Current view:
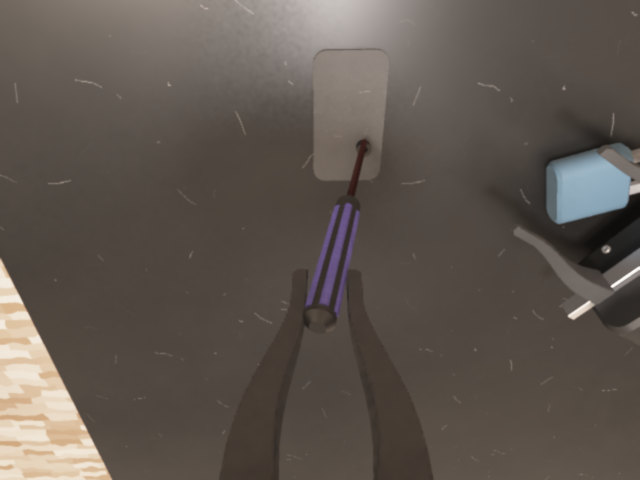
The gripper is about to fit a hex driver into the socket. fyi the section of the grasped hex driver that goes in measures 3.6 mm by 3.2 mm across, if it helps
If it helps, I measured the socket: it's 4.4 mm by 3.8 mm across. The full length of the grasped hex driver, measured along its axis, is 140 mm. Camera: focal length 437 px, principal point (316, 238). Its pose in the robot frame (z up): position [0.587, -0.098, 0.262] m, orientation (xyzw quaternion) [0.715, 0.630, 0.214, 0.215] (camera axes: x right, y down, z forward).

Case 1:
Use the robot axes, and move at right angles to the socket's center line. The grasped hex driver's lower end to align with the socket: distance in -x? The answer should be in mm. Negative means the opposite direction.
-5.5
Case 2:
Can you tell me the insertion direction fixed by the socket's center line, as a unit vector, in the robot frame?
[0.00, 0.00, -1.00]
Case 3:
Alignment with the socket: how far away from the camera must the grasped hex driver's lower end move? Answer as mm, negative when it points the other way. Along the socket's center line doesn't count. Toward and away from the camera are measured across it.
5.3
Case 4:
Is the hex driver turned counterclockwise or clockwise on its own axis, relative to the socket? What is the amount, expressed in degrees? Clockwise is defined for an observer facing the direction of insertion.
Hard to tell from this view: somewhere between 24 deg clockwise and 16 deg counterclockwise. I'd look again from closer, or from another side.
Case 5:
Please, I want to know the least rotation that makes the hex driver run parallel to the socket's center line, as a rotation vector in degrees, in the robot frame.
[-13, 0, 0]
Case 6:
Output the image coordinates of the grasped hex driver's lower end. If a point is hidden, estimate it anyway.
(364, 141)
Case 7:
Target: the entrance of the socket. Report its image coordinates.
(364, 150)
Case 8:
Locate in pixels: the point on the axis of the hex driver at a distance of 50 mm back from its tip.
(353, 184)
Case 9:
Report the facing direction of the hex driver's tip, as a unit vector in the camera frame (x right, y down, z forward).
[0.19, -0.59, 0.79]
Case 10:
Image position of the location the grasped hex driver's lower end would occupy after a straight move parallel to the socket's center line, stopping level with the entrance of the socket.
(364, 140)
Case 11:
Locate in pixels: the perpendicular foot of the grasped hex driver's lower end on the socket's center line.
(364, 150)
